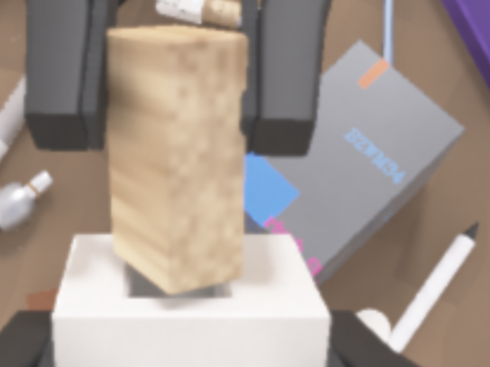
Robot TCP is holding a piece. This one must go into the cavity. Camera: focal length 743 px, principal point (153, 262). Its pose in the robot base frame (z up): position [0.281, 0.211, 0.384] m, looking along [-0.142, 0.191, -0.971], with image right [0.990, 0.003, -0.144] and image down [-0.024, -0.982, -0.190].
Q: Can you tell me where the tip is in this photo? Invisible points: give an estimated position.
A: (174, 266)
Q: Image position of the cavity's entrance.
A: (175, 267)
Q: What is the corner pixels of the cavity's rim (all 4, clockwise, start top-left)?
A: (131, 243), (215, 243), (226, 296), (127, 296)
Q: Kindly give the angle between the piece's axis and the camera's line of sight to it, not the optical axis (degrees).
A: 68
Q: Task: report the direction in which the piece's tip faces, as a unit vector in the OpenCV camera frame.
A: [0.03, 0.93, 0.37]
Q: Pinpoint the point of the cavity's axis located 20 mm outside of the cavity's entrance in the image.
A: (176, 155)
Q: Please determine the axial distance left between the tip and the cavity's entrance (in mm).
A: 2.7
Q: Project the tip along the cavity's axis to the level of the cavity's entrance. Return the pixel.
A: (174, 281)
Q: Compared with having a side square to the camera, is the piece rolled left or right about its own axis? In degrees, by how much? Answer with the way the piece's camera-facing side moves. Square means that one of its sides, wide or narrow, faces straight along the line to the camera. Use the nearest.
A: 28° right
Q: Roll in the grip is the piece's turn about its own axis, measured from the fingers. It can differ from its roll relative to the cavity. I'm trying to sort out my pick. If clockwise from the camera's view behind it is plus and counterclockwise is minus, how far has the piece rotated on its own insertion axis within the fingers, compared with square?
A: -31°
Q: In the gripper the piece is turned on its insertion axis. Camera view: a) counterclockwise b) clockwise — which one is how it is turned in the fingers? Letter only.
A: a
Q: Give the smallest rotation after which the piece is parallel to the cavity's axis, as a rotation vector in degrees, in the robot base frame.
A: [1, 1, -1]
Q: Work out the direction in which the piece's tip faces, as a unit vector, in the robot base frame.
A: [-0.05, -0.84, -0.54]
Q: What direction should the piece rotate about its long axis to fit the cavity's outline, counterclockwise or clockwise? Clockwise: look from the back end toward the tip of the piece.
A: clockwise
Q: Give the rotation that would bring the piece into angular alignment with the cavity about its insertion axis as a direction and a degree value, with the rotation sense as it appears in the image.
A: clockwise 27 deg
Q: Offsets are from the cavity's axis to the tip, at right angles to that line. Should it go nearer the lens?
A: No
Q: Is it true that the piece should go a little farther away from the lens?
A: Yes
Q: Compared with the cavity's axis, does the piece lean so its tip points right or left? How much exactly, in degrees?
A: 1° right
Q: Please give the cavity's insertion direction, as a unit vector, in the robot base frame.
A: [-0.08, -0.83, -0.55]
